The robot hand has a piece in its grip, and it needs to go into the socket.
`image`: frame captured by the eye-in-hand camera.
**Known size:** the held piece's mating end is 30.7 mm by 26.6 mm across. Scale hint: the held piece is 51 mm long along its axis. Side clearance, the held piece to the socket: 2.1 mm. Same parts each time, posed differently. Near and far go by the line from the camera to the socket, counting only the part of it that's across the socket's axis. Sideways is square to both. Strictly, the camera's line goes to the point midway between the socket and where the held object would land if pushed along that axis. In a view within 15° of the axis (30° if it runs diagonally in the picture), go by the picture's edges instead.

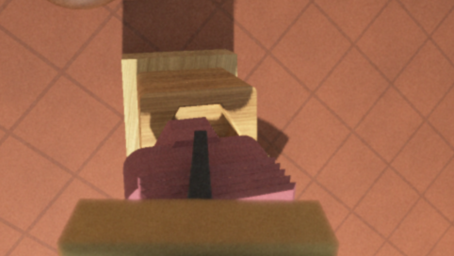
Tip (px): (186, 146)
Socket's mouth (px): (201, 140)

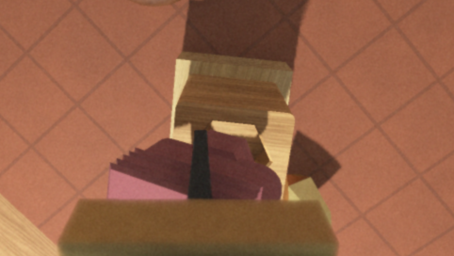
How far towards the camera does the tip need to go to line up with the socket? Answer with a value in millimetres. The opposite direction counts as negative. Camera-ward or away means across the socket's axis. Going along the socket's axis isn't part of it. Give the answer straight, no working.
0
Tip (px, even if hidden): (224, 162)
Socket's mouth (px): (229, 156)

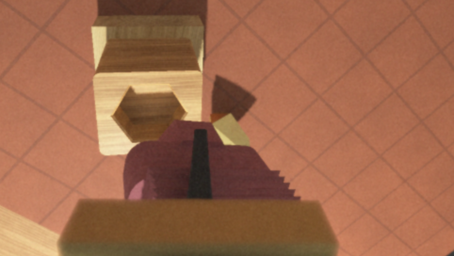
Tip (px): (186, 148)
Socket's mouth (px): (150, 114)

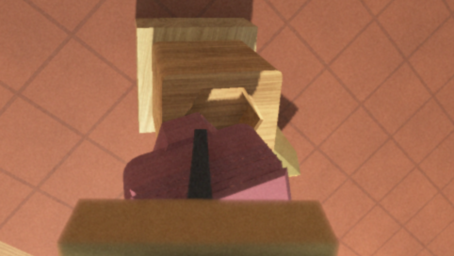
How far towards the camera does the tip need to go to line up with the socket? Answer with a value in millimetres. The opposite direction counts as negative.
1
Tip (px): (186, 143)
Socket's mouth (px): (222, 123)
